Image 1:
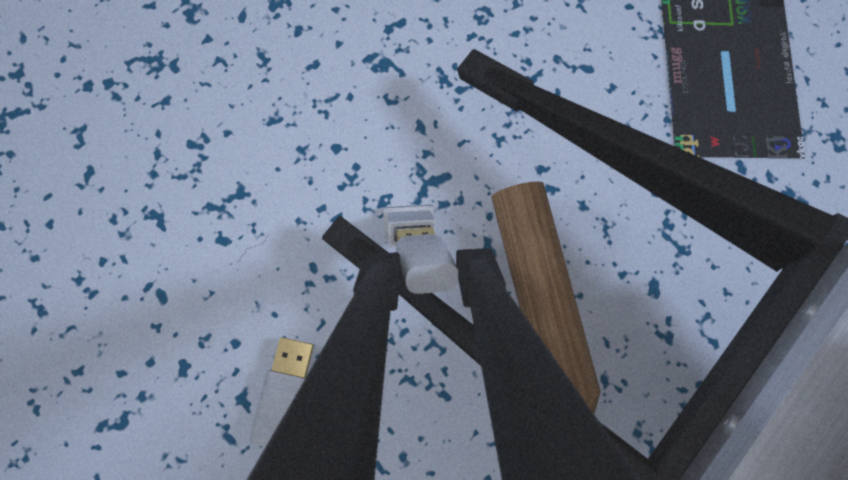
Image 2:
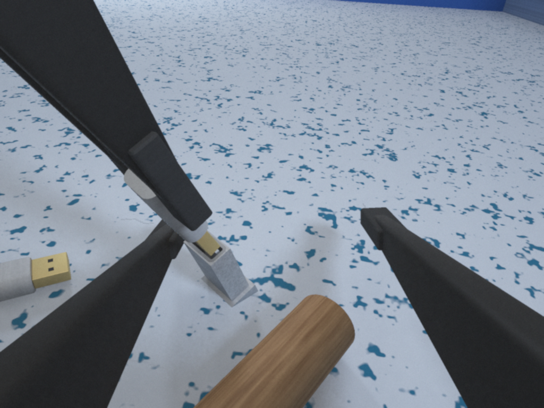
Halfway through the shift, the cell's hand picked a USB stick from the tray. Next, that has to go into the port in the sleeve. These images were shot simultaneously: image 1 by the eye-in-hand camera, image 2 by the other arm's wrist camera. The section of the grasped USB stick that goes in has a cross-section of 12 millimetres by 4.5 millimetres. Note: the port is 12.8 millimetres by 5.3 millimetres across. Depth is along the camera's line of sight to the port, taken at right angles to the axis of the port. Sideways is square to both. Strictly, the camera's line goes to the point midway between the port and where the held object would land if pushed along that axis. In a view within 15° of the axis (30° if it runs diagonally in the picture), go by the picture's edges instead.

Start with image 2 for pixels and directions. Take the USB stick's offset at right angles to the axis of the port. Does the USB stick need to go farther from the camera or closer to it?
Farther from the camera, by 1 mm.

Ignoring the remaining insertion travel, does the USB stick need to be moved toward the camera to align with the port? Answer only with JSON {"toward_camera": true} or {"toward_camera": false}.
{"toward_camera": false}

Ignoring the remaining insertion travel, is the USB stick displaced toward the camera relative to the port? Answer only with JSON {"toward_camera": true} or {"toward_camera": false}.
{"toward_camera": true}

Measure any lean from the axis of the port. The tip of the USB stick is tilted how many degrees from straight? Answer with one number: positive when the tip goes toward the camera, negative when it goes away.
-6°

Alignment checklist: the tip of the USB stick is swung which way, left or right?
right

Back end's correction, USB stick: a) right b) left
a

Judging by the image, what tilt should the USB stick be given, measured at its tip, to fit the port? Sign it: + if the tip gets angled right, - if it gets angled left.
-8°
